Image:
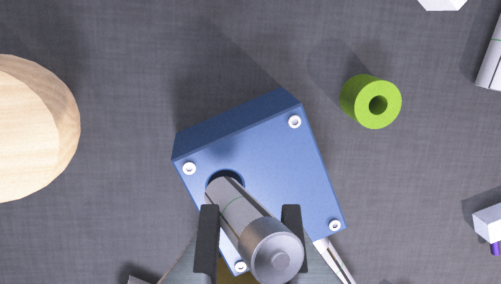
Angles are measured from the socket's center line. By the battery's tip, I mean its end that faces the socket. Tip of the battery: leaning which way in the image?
Left
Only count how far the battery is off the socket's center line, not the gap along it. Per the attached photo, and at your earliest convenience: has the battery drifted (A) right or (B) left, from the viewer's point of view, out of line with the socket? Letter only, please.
B
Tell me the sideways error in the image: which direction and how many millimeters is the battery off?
Left, 1 mm
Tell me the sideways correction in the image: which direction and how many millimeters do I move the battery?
Right, 1 mm
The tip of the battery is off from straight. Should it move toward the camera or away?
toward
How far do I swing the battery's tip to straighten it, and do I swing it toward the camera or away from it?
5°, toward the camera
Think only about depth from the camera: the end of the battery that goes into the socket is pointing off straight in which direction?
Away from the camera
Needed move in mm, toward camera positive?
-5 mm
